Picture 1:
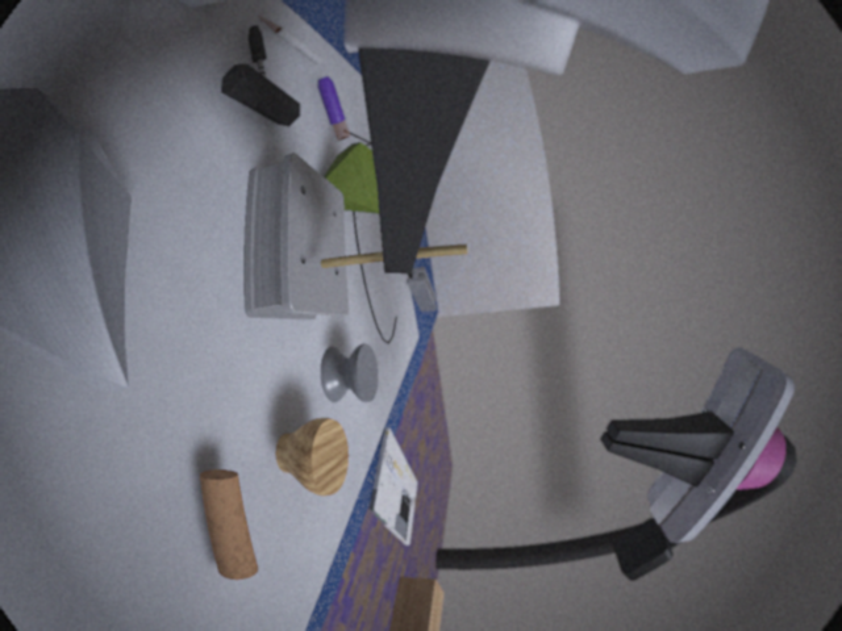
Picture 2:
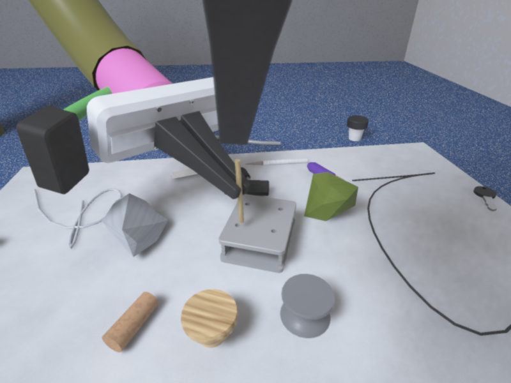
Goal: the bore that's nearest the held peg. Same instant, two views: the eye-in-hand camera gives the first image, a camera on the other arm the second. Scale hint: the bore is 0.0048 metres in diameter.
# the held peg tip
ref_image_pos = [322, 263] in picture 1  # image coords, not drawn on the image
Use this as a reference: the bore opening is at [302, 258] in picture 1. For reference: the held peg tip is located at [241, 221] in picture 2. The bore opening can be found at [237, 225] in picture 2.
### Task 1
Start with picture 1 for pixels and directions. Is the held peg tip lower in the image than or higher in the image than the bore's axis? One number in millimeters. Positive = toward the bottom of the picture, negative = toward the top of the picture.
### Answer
3.8

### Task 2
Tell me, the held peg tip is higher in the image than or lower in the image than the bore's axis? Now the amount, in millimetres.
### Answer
3.8 mm lower

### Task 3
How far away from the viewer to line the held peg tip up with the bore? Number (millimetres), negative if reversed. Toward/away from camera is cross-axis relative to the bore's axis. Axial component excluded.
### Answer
-3.8

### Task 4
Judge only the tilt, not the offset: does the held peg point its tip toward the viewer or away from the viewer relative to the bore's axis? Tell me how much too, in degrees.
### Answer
1° away

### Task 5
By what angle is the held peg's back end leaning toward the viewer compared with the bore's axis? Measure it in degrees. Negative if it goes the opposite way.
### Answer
1

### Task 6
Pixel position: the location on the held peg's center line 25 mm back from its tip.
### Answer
[376, 257]

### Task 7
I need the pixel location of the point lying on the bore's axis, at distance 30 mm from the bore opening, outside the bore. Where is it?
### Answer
[367, 246]

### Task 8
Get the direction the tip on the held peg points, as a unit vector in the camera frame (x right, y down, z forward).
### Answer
[-0.98, 0.05, 0.21]

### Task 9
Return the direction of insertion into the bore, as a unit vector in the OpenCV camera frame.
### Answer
[-0.98, 0.10, 0.20]

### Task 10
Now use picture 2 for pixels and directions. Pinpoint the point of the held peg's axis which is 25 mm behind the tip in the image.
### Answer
[240, 198]

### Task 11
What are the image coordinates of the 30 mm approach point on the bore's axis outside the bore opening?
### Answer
[236, 197]

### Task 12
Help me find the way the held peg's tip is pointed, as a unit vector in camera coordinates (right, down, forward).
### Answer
[0.02, 0.81, 0.59]

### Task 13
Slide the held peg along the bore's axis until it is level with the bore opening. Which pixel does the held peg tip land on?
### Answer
[241, 227]

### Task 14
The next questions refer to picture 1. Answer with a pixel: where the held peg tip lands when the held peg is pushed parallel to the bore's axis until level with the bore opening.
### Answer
[308, 266]

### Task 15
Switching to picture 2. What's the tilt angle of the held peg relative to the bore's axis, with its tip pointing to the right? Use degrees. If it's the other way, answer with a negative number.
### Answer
2

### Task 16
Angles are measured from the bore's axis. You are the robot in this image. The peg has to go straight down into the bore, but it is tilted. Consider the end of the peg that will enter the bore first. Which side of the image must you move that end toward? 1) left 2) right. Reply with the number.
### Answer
1
